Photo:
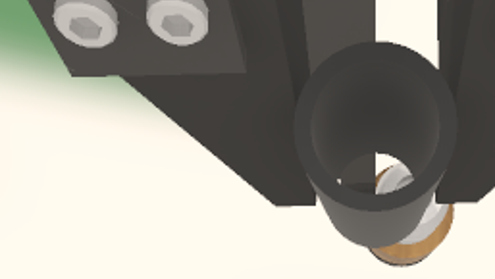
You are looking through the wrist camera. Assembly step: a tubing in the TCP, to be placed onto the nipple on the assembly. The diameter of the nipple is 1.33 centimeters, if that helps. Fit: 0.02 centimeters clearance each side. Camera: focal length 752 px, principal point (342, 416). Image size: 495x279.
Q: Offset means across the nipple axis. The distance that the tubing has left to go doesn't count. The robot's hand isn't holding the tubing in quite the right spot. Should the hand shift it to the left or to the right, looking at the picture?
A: It should shift it to the right.
